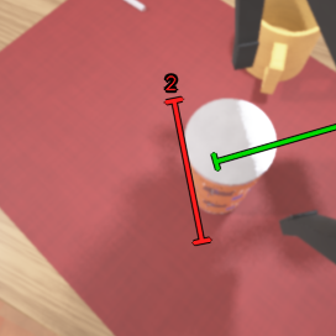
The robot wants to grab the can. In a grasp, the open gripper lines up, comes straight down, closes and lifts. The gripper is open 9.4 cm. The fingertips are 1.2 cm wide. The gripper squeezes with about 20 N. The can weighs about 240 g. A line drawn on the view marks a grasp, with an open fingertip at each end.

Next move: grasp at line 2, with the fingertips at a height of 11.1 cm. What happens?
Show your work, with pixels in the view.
Open fingertips: (174, 100) and (201, 241)
Way in: clear.
The fingers overlap it by 2.3 cm from their tips.
They meet a corner or a slope.
That's too steep for friction to hold.
Answer: It slips out as the fingers close.
